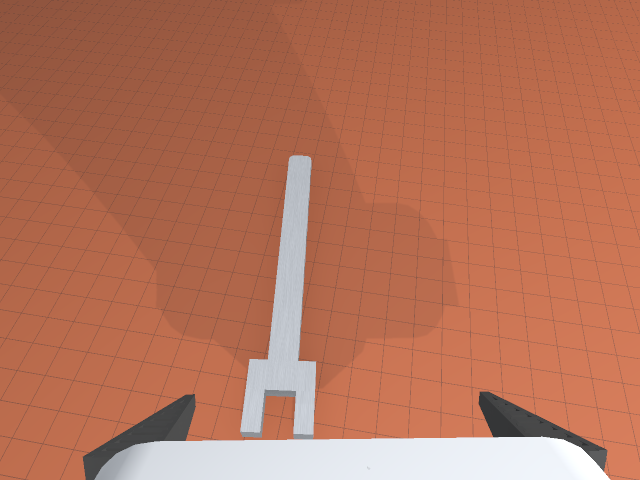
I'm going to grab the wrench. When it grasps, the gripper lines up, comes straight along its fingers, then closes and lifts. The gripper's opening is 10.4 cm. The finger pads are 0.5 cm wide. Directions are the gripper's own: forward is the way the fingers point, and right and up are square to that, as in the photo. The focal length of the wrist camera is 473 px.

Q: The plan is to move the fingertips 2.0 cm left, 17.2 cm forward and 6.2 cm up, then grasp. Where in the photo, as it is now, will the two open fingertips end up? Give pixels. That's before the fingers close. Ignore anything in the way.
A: [219, 178] and [370, 178]

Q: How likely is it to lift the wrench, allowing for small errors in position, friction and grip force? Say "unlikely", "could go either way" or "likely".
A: could go either way

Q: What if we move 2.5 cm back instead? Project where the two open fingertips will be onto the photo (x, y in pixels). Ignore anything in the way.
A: [176, 445] and [506, 441]

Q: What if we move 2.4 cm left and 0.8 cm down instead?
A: [132, 421] and [414, 418]

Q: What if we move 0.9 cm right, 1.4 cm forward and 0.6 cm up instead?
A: [225, 365] and [489, 363]

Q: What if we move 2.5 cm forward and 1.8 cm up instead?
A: [207, 325] and [461, 323]
